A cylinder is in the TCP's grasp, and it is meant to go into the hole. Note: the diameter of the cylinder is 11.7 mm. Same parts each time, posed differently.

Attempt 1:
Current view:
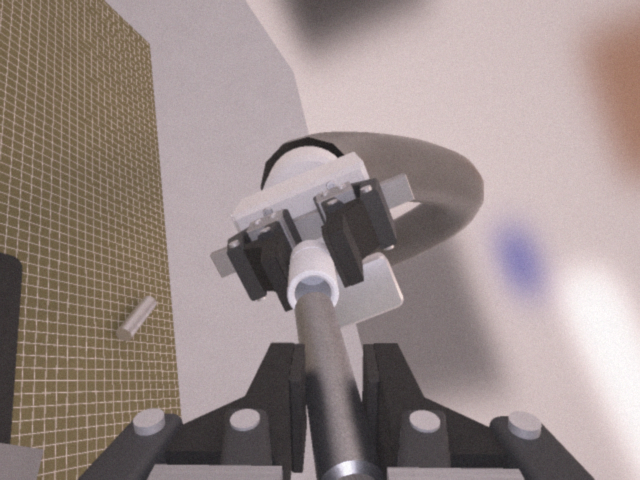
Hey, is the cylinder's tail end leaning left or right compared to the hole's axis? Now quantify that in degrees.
right, 5 degrees
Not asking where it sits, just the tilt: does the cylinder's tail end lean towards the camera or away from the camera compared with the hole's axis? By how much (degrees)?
away, 5 degrees
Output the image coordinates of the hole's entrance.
[313, 294]
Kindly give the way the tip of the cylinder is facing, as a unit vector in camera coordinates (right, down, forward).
[-0.12, -0.38, 0.92]

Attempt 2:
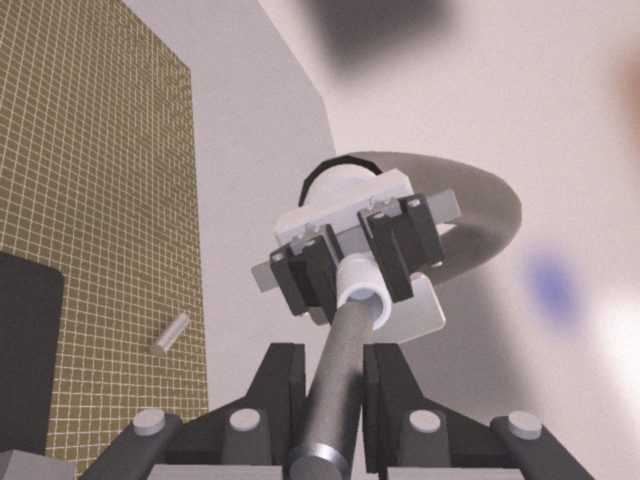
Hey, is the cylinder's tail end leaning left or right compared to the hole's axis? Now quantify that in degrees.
left, 9 degrees
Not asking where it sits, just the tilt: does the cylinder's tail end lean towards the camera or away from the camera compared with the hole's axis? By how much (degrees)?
0 degrees
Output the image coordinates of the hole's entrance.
[364, 308]
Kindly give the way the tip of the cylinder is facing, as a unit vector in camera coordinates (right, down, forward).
[0.18, -0.28, 0.94]
